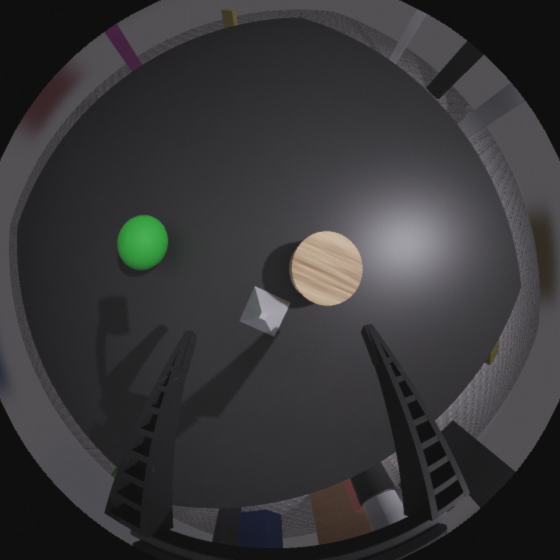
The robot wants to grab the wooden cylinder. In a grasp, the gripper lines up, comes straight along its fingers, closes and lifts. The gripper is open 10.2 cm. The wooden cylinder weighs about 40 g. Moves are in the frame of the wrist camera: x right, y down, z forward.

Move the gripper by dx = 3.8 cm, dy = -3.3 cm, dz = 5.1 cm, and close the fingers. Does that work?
Yes

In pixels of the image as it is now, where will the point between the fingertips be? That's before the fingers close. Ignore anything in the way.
[324, 278]

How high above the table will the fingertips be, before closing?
1.1 cm

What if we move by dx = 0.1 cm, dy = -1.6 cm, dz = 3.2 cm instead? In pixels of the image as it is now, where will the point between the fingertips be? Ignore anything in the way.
[281, 301]

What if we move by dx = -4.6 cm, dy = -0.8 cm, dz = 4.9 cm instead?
[225, 307]

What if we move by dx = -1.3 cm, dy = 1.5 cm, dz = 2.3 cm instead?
[260, 345]

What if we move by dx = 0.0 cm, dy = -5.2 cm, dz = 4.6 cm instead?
[279, 254]

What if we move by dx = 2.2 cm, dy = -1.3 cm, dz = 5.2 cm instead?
[305, 302]

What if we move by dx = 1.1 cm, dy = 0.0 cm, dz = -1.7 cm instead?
[301, 344]

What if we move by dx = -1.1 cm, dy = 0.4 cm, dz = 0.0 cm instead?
[260, 340]

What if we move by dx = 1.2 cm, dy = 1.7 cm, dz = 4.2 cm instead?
[294, 340]
